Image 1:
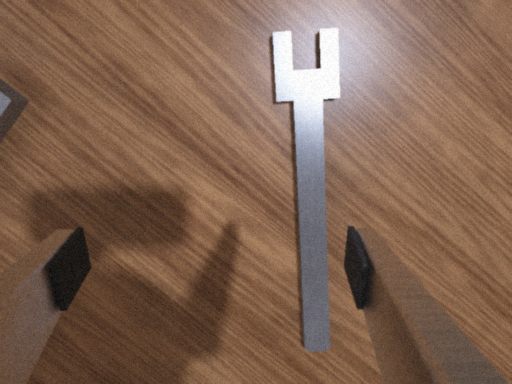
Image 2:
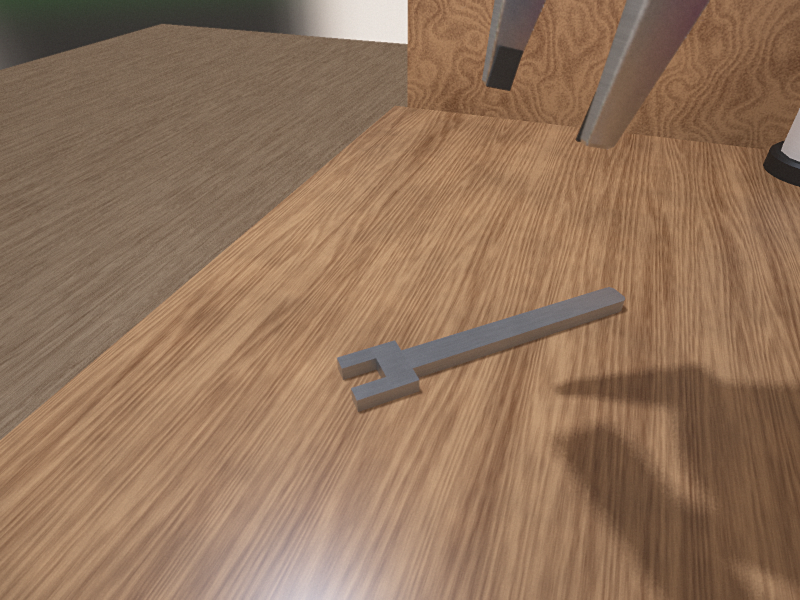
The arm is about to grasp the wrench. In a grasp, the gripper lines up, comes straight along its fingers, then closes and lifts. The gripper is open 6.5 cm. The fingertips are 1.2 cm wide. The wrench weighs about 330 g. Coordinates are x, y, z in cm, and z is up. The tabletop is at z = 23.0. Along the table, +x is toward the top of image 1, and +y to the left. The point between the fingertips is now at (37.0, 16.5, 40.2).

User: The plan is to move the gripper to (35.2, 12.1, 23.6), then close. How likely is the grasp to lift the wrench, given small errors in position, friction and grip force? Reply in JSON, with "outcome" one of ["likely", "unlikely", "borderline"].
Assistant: {"outcome": "likely"}

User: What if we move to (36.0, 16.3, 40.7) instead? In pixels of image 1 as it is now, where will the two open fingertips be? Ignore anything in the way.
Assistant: (93, 295) and (359, 294)

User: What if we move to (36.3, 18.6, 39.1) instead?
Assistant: (32, 260) and (264, 258)

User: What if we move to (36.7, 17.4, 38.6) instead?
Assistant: (80, 238) and (303, 237)
